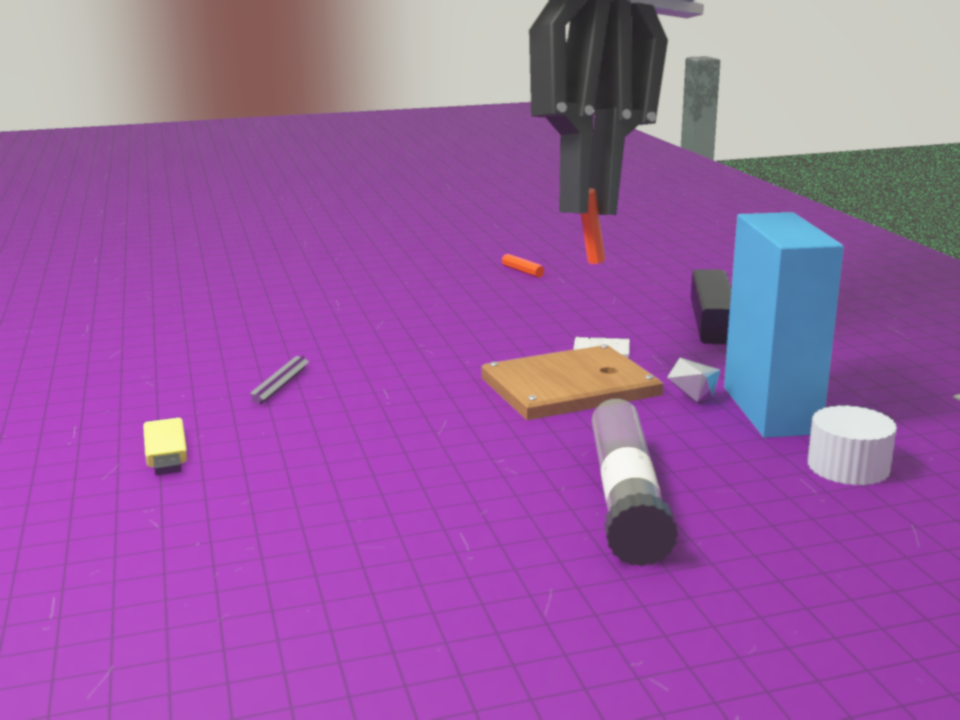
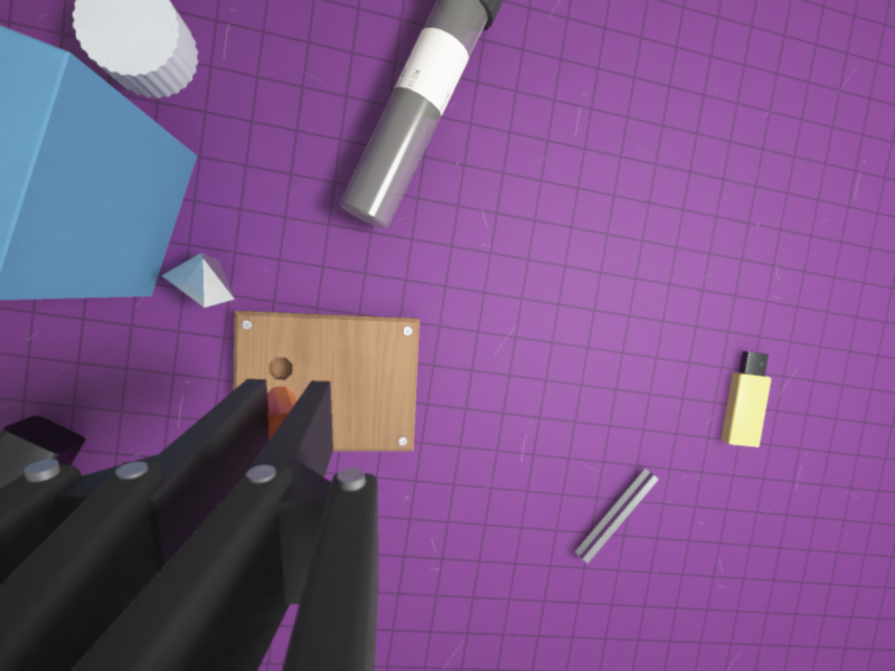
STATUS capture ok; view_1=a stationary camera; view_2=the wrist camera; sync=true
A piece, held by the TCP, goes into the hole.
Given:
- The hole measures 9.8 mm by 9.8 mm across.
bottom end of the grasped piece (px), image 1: x=596, y=260
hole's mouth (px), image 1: x=609, y=370
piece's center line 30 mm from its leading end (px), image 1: x=588, y=206
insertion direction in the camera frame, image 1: [0.01, 0.93, 0.37]
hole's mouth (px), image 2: x=280, y=368
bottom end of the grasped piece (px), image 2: x=279, y=399
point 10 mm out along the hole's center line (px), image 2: x=276, y=372
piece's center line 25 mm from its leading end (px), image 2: x=284, y=418
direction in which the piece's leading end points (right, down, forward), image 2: [-0.36, -0.08, 0.93]
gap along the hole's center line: 63.0 mm
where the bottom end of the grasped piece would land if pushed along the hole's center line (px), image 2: x=302, y=369
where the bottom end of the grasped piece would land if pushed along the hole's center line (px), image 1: x=593, y=372
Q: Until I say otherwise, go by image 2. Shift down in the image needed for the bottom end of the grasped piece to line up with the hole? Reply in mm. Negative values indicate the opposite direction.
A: -0.6
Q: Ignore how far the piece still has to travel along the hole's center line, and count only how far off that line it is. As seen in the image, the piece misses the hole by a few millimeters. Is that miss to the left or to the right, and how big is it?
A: To the right, 9.4 mm
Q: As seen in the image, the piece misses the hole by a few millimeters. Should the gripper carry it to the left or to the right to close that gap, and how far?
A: To the left, 9.4 mm
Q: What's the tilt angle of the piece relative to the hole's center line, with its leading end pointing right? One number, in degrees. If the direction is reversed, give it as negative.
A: -12
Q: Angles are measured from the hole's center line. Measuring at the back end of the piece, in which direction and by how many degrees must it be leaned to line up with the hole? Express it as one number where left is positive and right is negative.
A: +12°
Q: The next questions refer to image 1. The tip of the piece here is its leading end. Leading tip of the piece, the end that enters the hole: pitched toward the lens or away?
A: Away
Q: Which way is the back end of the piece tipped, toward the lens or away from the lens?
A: Toward the lens
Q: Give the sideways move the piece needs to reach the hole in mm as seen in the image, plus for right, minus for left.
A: +8.3 mm
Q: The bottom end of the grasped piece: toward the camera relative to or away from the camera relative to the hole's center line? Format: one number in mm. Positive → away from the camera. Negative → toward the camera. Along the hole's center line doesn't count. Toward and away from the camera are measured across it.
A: -4.4
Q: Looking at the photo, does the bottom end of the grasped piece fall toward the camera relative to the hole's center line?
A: yes
